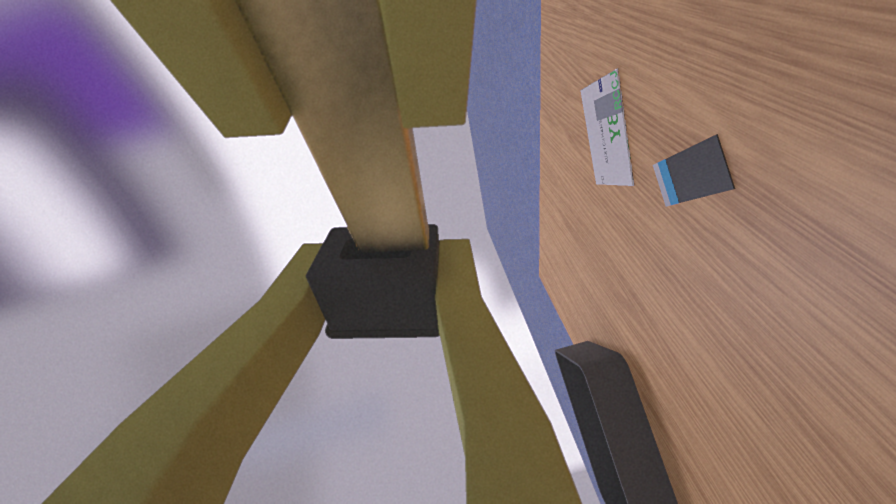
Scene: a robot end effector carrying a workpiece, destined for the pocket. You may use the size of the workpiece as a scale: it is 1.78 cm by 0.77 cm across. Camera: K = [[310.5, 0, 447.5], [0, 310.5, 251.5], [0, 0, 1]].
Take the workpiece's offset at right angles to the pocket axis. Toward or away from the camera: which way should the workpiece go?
Away from the camera

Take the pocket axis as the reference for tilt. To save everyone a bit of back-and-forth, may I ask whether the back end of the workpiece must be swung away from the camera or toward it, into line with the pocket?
Away

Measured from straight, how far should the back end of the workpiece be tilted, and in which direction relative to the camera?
15°, away from the camera

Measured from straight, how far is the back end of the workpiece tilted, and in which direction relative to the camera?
15°, toward the camera

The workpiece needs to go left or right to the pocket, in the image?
Left

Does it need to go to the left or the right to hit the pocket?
left

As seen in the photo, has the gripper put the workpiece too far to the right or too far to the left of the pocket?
It has put it too far to the right.

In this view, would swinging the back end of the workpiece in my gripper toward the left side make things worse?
Yes

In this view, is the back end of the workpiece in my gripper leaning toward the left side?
Yes

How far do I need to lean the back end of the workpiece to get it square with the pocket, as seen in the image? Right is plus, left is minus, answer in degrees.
5°
